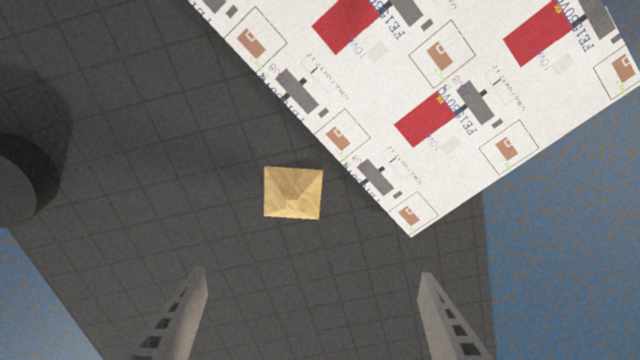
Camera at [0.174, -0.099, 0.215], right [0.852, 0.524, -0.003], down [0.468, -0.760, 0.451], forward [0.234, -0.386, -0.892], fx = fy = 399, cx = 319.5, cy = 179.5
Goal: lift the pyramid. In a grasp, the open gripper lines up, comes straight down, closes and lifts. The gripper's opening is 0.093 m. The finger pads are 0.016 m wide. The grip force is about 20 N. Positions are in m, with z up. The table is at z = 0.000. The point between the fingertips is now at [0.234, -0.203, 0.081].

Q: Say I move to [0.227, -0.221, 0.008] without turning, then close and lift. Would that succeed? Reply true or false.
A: false

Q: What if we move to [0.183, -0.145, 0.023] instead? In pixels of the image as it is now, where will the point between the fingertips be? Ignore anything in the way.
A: [287, 80]

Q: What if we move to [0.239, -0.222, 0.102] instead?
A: [300, 355]

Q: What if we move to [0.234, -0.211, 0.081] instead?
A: [303, 297]

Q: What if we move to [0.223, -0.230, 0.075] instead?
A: [265, 304]

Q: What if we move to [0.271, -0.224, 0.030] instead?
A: [349, 274]
